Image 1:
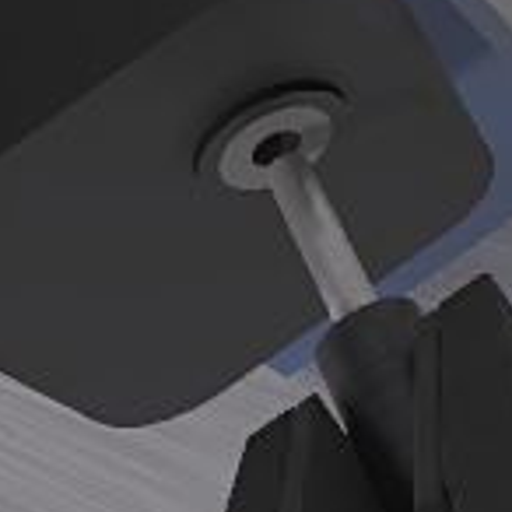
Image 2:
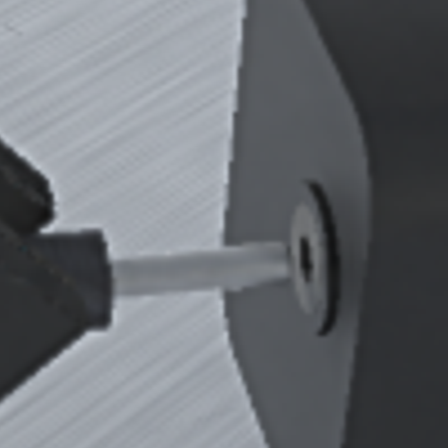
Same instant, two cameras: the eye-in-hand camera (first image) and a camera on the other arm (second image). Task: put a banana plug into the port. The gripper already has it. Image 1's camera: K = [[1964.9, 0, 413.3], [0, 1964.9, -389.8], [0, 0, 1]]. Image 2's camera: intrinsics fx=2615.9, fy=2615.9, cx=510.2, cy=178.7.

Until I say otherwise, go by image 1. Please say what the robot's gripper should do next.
It's lined up and straight, so push it straight in.
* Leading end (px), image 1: (284, 162)
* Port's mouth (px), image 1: (276, 148)
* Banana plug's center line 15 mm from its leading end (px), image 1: (352, 304)
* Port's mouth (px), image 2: (306, 259)
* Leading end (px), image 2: (289, 262)
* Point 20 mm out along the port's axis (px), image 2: (98, 276)
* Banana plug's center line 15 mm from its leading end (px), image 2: (134, 276)
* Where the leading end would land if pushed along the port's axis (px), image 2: (306, 260)
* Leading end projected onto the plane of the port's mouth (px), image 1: (277, 148)
